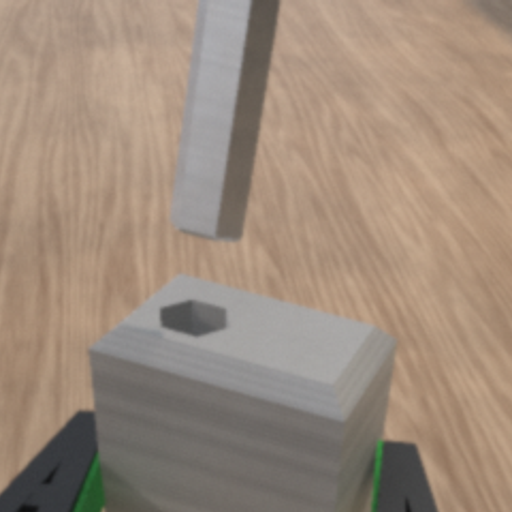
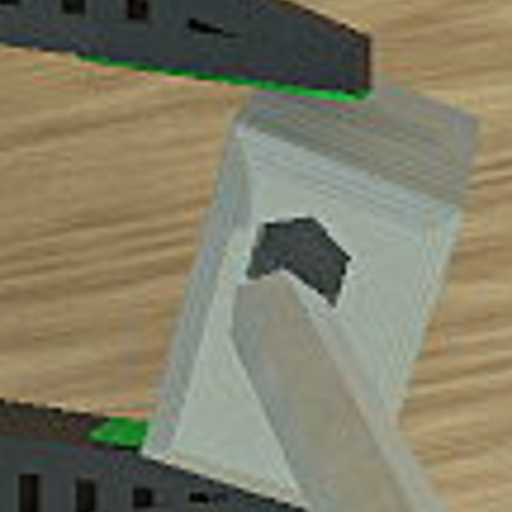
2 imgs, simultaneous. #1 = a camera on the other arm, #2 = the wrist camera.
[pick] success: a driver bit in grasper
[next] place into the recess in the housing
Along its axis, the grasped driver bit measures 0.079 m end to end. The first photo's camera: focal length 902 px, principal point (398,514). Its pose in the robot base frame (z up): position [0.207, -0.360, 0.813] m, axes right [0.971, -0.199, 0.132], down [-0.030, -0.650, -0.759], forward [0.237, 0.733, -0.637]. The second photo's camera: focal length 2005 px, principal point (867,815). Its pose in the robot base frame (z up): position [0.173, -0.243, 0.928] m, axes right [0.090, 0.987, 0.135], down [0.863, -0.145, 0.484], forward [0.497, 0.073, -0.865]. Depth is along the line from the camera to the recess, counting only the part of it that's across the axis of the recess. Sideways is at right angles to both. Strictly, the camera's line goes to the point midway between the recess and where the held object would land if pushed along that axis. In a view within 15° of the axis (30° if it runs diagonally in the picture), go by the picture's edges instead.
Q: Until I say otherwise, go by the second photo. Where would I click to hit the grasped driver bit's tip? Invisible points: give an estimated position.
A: (276,314)
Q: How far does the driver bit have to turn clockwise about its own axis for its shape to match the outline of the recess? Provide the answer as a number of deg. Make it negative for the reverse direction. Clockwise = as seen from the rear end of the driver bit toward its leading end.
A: +9
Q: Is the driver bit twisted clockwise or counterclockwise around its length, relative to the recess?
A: Counterclockwise
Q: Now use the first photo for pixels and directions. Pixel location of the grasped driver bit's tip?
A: (205,234)
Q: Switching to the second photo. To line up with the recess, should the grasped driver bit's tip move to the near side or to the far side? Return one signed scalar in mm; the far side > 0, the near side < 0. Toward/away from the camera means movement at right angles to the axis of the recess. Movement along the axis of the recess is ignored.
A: -1.4
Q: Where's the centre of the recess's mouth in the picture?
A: (297,265)
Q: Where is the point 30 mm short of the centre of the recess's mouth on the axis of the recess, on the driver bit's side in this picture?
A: (246,377)
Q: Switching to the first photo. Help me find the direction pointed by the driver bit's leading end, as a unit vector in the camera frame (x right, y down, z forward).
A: [-0.23, 0.90, 0.37]
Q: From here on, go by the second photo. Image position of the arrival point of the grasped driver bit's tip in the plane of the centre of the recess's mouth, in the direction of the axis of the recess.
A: (291,281)
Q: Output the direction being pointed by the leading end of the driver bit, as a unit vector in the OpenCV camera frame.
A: [-0.41, -0.56, 0.72]
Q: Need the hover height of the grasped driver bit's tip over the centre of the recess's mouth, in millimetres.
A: 9.8 mm
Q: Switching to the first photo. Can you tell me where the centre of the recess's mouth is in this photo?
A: (194,317)
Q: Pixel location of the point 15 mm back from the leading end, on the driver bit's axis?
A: (228,74)
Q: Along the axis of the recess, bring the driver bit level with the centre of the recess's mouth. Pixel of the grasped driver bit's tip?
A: (205,321)
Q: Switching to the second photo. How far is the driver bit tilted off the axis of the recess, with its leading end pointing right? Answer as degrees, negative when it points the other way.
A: -18
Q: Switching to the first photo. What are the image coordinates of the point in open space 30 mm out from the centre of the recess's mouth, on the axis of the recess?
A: (190,9)
